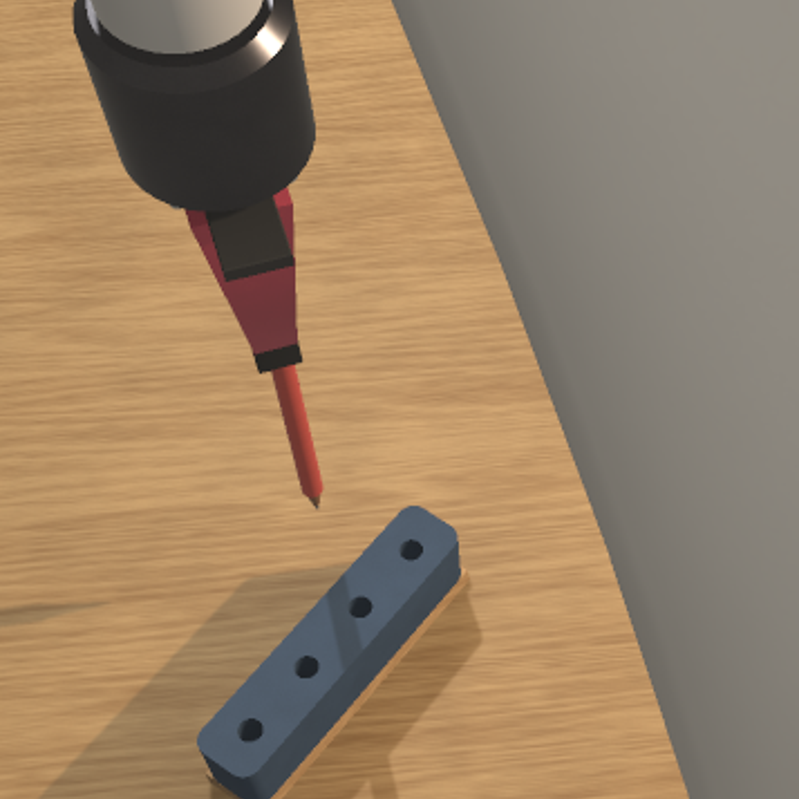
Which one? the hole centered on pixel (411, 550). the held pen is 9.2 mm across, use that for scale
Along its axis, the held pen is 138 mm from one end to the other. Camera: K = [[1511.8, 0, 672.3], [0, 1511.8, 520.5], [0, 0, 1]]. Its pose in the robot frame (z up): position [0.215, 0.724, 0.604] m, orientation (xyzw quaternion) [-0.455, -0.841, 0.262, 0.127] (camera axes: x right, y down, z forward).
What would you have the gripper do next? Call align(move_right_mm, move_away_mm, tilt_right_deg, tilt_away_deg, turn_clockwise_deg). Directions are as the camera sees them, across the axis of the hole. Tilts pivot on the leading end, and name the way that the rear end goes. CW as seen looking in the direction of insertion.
align(36.3, -23.7, 0, 0, 0)
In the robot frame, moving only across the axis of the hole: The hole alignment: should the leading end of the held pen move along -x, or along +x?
-x
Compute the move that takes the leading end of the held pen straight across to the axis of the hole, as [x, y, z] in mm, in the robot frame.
[-11.8, 41.4, -5.2]
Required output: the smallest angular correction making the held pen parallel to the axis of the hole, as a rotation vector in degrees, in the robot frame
[0, 0, 0]
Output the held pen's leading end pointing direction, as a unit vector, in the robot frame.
[0.00, -0.12, -0.99]
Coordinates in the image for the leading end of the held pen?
(317, 508)
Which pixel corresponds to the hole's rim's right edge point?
(422, 547)
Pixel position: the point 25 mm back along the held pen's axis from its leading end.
(310, 479)
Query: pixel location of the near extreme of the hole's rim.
(413, 560)
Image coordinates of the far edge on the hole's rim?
(409, 540)
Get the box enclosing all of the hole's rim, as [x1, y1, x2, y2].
[399, 539, 423, 560]
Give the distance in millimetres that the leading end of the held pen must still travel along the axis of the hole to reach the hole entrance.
10.1 mm
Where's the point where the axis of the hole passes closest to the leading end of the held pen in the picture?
(409, 538)
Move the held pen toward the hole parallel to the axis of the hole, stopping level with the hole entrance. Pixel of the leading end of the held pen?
(320, 520)
